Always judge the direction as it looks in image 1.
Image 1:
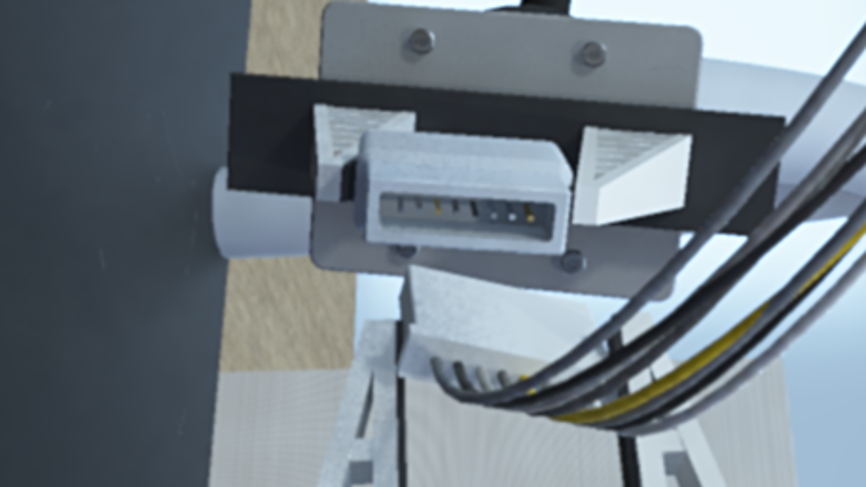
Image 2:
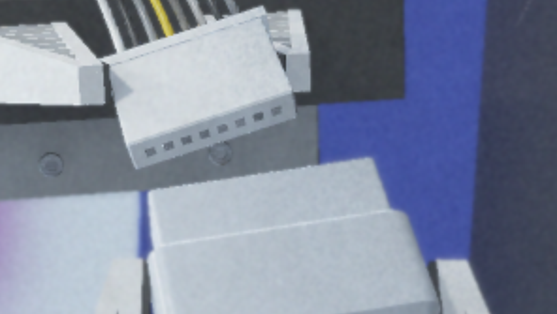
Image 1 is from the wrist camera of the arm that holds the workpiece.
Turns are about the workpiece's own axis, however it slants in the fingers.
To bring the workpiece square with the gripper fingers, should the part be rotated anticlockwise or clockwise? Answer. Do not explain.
Anticlockwise
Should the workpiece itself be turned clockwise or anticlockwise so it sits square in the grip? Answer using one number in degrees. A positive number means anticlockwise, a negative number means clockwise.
16.5
